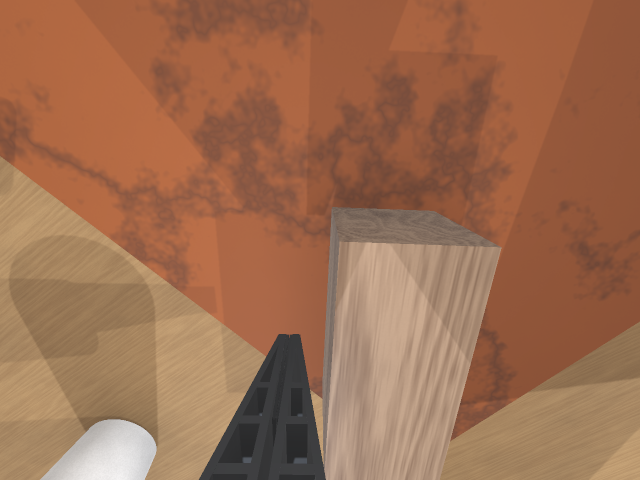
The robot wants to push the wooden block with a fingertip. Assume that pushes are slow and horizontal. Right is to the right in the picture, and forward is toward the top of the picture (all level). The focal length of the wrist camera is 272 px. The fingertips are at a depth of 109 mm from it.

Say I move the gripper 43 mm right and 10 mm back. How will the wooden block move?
It slides along with almost no turn.
